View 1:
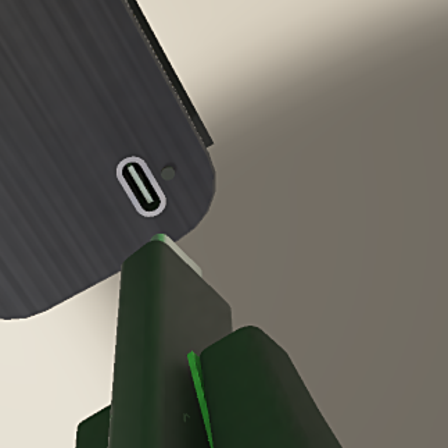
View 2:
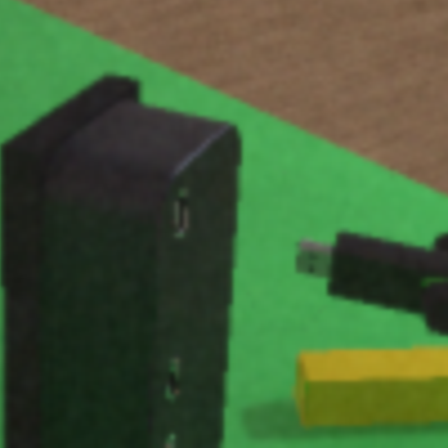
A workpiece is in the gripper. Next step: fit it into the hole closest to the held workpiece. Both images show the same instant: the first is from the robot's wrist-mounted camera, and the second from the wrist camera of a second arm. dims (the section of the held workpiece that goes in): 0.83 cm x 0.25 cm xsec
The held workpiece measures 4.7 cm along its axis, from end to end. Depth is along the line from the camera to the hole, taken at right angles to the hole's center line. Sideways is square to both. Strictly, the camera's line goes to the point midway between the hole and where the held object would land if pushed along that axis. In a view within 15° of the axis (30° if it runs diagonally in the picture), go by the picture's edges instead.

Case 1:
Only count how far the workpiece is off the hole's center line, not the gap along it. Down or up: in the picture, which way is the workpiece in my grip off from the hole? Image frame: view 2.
down
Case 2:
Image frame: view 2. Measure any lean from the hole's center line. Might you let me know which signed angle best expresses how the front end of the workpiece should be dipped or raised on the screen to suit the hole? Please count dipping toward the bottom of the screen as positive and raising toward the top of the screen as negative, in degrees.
-2°
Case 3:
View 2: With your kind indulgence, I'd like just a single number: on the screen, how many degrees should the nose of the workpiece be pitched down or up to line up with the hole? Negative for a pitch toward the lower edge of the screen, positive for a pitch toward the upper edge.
+2°
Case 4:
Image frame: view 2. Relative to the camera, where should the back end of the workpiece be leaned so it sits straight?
Toward the camera
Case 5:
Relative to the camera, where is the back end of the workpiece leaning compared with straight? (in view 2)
Away from the camera
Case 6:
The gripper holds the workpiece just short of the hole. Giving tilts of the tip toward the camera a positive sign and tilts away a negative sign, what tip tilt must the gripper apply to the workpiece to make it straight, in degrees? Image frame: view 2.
-10°
